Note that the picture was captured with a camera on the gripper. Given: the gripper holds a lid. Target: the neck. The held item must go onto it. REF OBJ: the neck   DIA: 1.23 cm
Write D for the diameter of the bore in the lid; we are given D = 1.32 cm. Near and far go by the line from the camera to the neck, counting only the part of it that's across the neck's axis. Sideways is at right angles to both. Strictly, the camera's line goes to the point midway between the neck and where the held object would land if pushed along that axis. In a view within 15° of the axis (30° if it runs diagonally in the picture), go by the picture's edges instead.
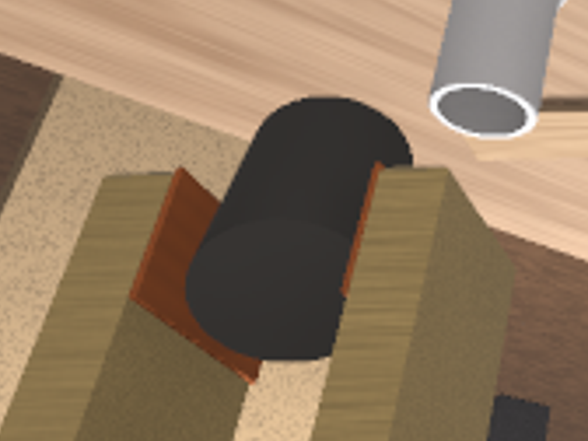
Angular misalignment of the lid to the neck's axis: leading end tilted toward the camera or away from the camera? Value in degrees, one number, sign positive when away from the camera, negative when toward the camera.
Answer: 31
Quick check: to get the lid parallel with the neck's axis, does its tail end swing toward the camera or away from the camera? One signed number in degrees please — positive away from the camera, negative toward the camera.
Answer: 31
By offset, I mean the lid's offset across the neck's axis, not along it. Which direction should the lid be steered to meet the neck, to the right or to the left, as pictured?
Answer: It should be steered to the right.
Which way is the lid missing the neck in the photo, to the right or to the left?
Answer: It's missing it to the left.
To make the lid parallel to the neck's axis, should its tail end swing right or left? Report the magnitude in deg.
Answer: 0°
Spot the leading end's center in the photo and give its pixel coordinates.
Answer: (334, 159)
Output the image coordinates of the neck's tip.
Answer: (483, 112)
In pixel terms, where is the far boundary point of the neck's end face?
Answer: (474, 137)
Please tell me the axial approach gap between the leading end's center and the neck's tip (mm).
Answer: 6.1 mm
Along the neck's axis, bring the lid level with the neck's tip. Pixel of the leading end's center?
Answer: (347, 115)
